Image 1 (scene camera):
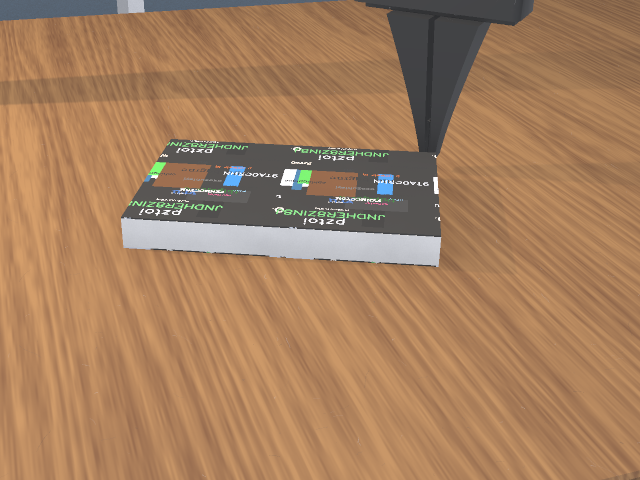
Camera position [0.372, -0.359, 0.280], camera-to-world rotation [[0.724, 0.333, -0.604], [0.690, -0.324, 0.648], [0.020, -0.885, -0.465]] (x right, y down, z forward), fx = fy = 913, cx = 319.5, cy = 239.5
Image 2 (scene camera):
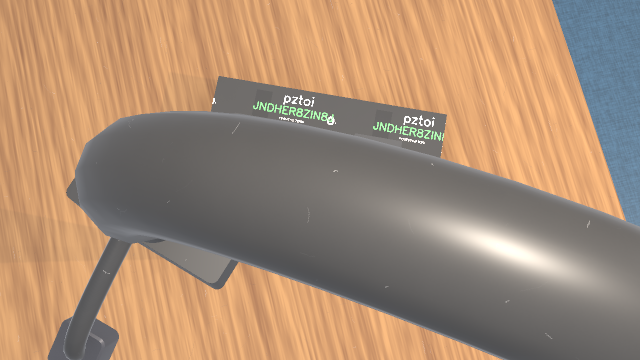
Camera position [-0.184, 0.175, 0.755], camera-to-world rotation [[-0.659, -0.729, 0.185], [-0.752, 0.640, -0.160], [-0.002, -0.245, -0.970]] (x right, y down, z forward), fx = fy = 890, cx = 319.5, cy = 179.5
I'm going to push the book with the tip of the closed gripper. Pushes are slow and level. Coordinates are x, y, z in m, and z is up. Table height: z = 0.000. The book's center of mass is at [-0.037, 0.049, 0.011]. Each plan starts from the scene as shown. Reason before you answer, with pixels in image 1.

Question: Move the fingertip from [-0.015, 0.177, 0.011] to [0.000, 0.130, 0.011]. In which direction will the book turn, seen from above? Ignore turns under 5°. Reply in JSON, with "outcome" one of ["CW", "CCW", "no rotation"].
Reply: Center of mass: [291, 196]
Path: [429, 156] to [406, 179]
Looking along the push, its line passes 0.060 m left of the center of mass.
Pushing on the left turns it clockwise.
Answer: {"outcome": "CW"}

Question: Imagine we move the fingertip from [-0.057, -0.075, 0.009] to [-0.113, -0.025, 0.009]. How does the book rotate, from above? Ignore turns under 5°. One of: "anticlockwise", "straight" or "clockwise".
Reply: Center of mass: [291, 196]
Path: [128, 248] to [139, 197]
Looking along the push, its line passes 0.106 m left of the center of mass.
Pushing on the left turns it clockwise.
Answer: clockwise

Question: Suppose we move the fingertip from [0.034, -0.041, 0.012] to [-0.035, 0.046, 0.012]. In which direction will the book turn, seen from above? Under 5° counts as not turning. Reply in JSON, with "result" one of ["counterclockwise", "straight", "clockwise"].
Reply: Center of mass: [291, 196]
Path: [269, 277] to [291, 197]
The line of the push goes through the center of mass.
That leaves almost no lever to turn it.
Answer: {"result": "straight"}
